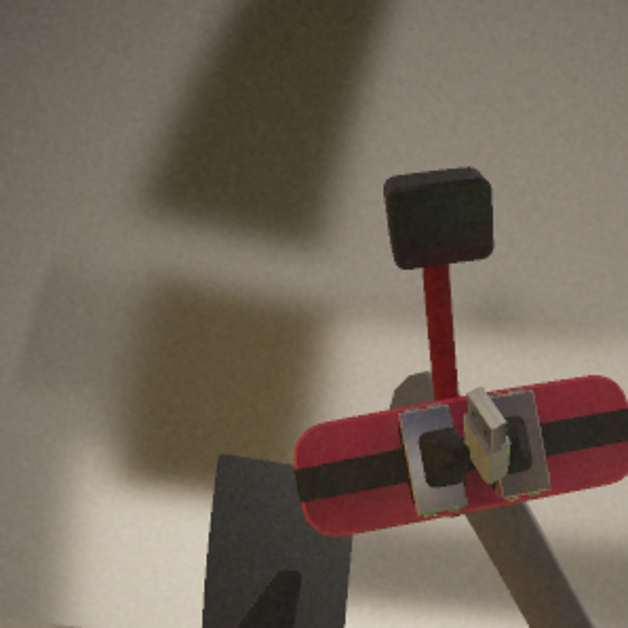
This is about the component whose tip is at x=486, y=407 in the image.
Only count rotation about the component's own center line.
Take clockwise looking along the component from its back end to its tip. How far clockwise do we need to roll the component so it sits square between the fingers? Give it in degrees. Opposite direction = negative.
-18
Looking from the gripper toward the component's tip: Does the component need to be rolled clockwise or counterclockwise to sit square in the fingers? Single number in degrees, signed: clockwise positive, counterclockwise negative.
-18
